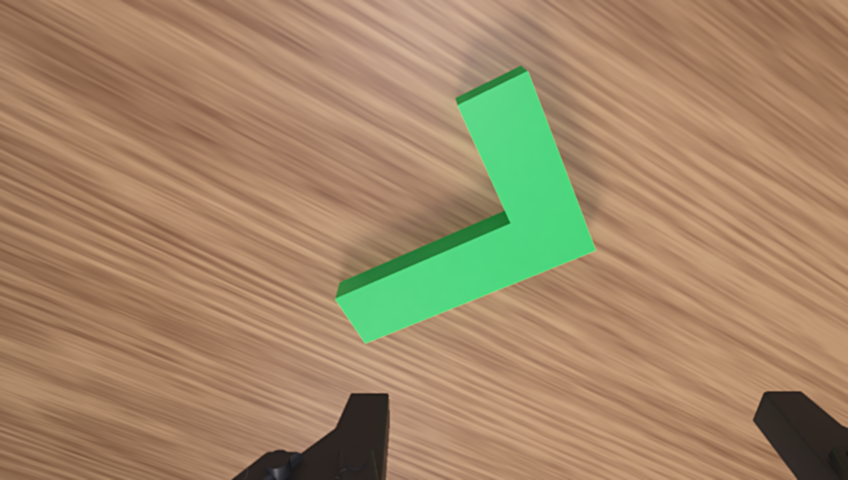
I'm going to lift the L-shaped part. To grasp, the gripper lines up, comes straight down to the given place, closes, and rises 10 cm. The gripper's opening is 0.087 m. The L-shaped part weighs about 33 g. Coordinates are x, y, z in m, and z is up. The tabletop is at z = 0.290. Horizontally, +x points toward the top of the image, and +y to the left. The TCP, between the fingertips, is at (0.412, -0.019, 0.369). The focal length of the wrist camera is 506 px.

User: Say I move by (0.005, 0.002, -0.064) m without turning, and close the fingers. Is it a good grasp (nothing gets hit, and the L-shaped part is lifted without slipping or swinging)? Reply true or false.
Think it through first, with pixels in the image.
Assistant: Open fingertips: (393, 259) and (646, 258)
Their height above the table: 0.016 m
Way in: clear.
Between the pads: nothing. They close 0.004 m short of it.
Answer: false
